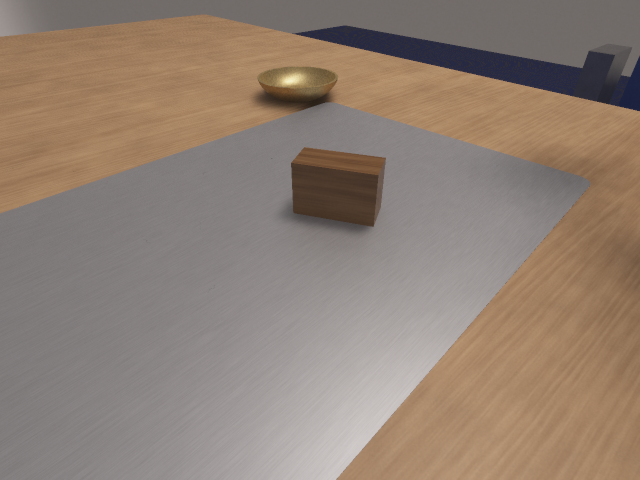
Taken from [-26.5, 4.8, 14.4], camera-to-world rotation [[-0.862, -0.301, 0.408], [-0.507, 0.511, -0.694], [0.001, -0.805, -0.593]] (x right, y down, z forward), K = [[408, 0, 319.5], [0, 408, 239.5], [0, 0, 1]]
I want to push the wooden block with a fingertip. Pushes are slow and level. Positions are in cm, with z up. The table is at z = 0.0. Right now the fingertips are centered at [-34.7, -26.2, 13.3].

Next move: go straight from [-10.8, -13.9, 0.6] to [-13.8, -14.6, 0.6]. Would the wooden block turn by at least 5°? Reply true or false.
false
